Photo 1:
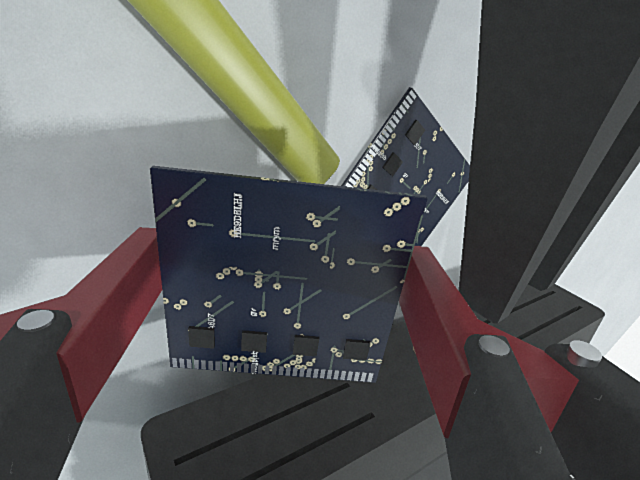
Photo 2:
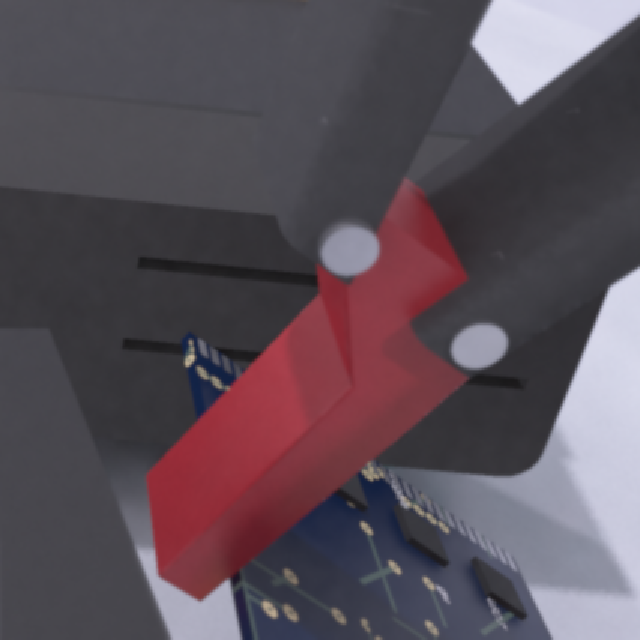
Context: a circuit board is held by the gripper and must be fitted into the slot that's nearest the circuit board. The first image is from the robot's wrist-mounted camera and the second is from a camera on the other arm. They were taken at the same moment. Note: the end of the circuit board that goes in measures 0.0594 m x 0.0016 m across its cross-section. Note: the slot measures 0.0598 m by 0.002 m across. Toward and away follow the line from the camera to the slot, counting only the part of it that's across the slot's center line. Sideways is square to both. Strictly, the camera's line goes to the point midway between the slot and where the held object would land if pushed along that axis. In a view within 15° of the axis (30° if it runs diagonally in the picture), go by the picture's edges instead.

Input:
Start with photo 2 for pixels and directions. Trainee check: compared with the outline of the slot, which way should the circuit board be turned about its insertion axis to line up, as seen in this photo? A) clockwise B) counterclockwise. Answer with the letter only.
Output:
B
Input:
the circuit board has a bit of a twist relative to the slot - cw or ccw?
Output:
cw
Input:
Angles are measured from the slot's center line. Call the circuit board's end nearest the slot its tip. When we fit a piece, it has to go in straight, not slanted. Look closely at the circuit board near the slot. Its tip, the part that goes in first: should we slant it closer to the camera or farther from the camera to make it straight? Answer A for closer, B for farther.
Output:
A
